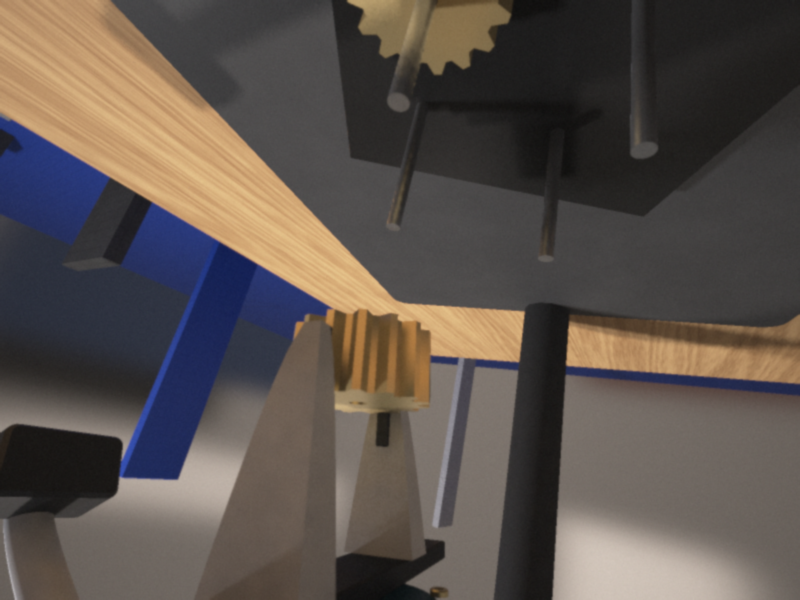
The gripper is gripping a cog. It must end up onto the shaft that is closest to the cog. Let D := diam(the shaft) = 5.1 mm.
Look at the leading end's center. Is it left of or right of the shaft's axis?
left
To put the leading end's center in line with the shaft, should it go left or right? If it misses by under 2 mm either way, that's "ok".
ok
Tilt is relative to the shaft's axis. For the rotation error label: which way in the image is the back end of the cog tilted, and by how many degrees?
Right, 9°
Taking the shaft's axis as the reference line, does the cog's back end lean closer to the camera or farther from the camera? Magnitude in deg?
5 degrees closer
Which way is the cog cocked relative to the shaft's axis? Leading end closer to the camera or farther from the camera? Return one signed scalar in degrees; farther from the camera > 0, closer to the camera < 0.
5
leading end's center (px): (364, 334)
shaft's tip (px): (393, 227)
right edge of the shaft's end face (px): (399, 229)
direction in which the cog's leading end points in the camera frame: [0.04, -0.91, 0.41]
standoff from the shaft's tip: 40.3 mm
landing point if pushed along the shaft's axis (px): (391, 226)
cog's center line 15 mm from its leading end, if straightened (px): (352, 380)
